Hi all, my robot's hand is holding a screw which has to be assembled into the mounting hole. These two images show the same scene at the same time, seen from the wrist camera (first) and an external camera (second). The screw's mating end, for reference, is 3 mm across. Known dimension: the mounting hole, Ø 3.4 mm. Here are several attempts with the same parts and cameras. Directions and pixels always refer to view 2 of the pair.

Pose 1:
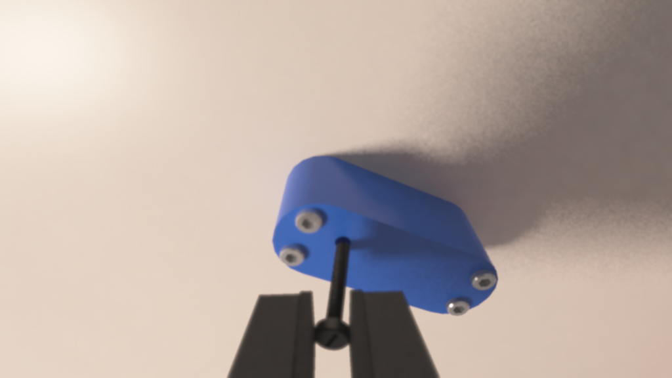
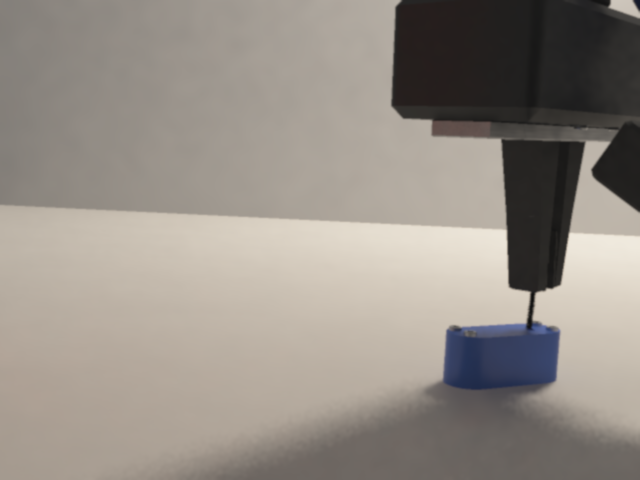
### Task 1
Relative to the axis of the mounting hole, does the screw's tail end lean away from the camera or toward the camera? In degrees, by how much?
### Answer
5° away
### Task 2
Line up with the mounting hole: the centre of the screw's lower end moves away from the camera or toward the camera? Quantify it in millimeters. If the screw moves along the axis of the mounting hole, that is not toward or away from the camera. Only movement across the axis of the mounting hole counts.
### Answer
0.4 mm toward
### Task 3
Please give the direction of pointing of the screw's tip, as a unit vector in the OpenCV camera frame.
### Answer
[-0.11, 0.99, 0.02]

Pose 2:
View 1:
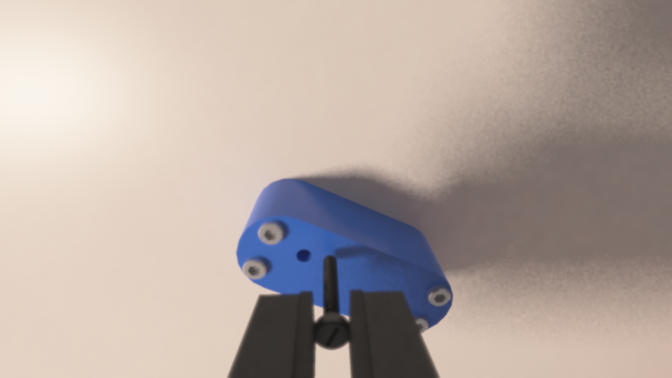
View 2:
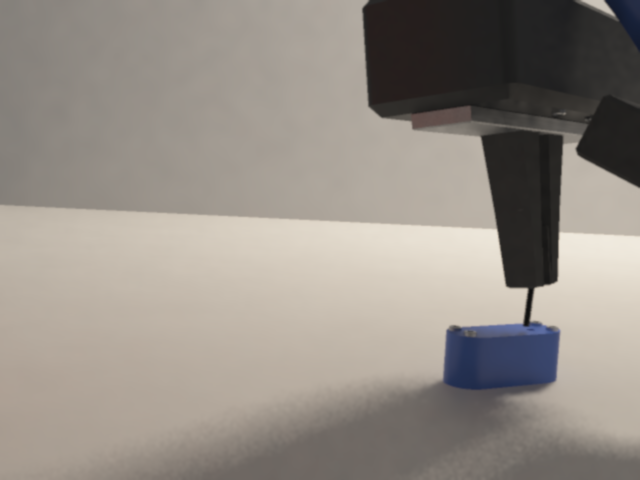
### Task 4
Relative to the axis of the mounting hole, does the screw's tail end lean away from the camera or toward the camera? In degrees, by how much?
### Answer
2° toward
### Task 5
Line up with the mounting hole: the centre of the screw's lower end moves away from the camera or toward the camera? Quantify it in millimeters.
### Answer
5.3 mm away
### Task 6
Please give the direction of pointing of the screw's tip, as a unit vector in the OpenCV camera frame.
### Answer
[-0.10, 0.98, 0.15]

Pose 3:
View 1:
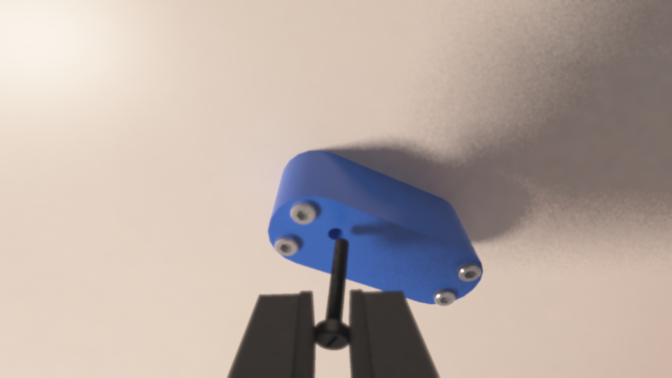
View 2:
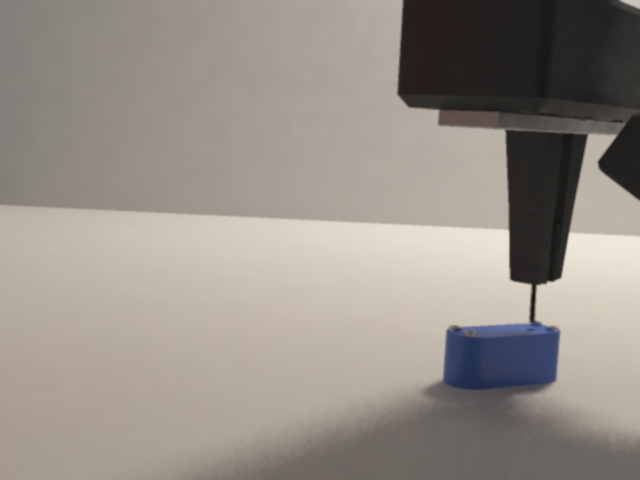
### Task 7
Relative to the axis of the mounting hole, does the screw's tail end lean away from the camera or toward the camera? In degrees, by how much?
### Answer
6° away
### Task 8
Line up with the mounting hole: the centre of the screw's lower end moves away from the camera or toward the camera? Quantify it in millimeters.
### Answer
1.5 mm away
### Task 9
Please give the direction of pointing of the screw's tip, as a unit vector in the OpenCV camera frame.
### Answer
[-0.06, 1.00, -0.01]

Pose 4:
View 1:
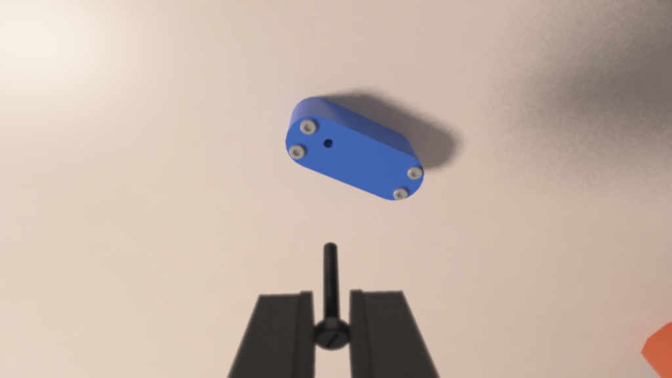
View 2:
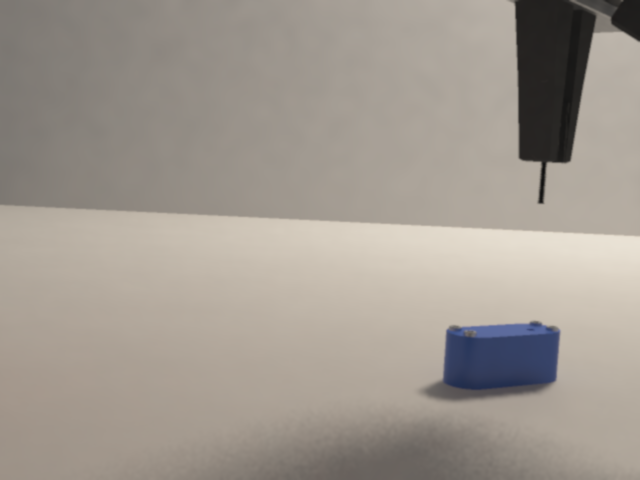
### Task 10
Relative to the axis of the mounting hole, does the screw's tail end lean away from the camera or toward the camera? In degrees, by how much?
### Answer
0°
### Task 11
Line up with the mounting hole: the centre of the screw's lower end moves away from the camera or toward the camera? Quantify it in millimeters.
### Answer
0.0 mm
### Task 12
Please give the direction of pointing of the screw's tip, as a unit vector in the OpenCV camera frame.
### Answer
[-0.05, 0.99, 0.10]

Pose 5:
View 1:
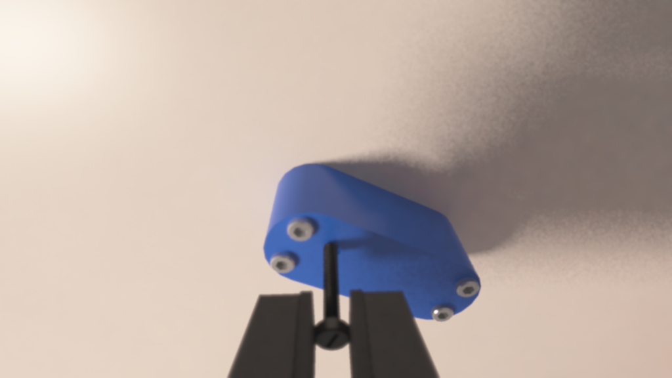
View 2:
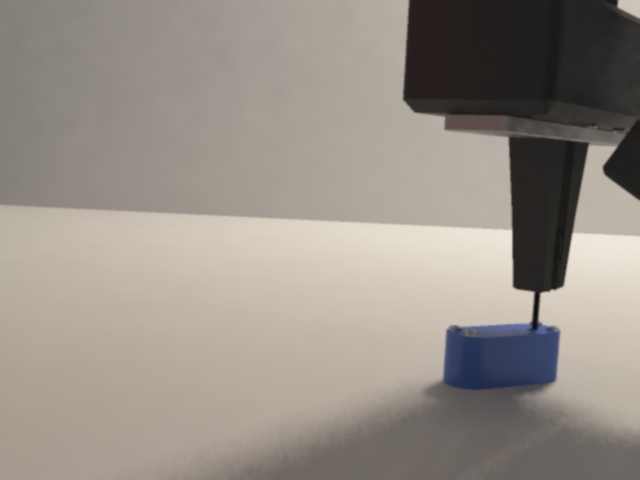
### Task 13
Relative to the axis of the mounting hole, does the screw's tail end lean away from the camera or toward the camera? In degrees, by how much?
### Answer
0°
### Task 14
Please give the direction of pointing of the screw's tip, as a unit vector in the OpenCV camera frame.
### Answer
[-0.05, 0.99, 0.10]

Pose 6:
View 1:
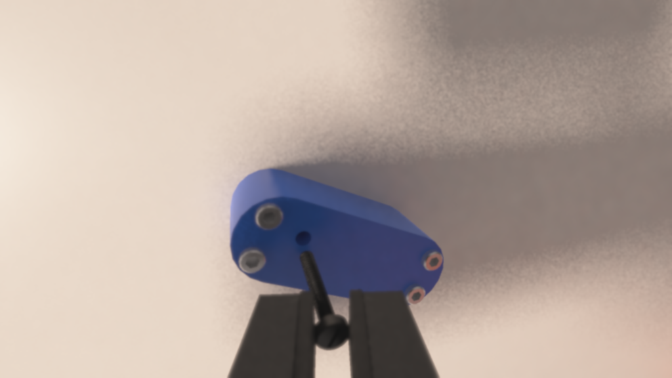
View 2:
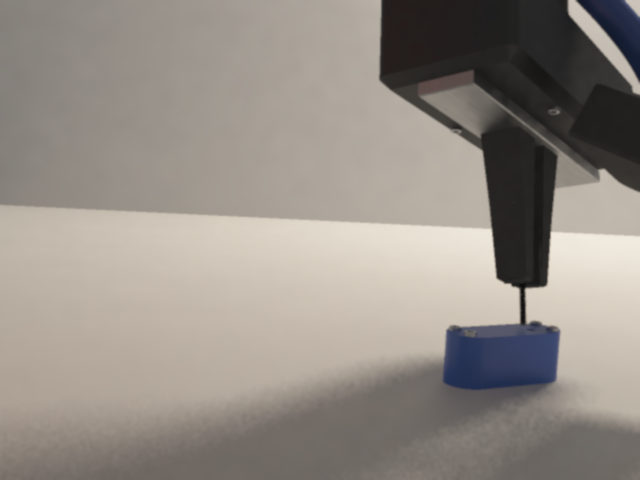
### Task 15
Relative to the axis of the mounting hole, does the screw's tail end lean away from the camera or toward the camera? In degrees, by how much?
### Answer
3° away
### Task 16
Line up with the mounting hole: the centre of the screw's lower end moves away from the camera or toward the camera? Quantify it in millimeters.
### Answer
1.3 mm toward
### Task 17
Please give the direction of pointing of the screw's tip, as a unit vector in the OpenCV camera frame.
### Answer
[0.03, 1.00, 0.03]
